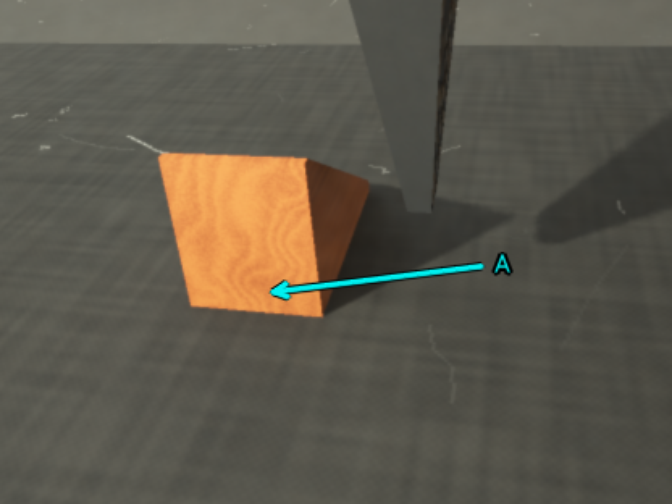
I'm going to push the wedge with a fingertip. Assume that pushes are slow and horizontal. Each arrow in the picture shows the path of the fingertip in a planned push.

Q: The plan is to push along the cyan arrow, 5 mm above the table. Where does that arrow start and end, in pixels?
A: From (480, 266) to (273, 291)

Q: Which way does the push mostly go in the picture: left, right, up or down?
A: left

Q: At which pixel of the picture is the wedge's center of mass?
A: (274, 213)

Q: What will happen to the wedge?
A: It slides, and turns clockwise by about 20° (seen from above).
